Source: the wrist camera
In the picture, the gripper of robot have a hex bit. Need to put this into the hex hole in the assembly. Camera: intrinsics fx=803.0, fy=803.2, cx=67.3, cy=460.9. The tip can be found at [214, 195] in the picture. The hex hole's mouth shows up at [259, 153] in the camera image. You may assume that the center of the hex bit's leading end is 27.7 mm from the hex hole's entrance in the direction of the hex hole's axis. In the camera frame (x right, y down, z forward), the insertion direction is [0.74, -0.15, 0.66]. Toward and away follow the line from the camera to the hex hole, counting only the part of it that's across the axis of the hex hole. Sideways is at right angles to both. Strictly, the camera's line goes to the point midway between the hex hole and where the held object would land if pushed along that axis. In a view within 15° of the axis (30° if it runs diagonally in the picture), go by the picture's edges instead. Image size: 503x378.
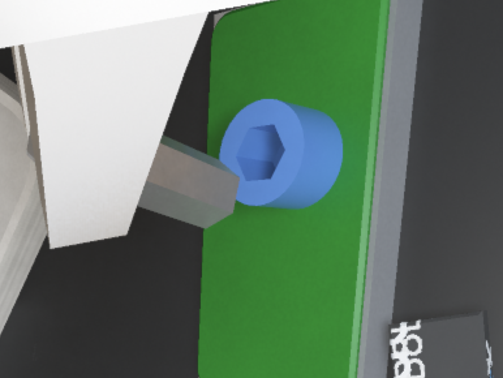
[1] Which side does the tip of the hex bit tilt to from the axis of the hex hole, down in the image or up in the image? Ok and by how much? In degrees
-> down, 9°

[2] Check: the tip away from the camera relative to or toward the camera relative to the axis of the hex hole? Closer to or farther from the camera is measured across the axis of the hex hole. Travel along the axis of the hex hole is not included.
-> toward

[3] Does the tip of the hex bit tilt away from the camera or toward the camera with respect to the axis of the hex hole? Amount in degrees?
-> 0°
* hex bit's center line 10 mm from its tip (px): [173, 179]
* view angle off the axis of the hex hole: 36°
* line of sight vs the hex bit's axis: 38°
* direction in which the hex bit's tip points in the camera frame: [0.71, -0.01, 0.70]
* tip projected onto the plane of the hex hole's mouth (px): [314, 206]
